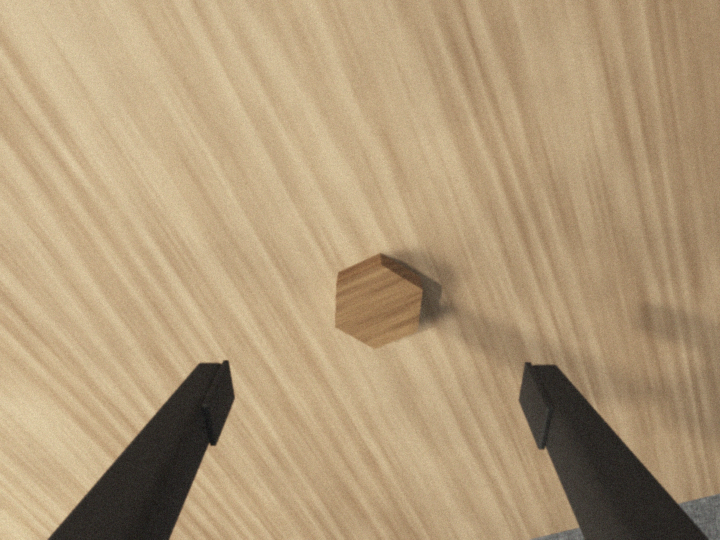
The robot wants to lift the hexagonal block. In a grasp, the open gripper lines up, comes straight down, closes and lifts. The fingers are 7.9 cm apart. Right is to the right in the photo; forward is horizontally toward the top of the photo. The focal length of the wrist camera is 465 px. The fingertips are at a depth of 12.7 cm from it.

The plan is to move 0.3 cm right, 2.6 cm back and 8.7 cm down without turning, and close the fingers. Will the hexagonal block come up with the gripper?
Yes.

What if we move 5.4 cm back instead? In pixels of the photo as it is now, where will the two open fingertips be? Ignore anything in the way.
(252, 512) and (495, 516)

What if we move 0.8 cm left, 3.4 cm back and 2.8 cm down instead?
(244, 403) and (463, 405)
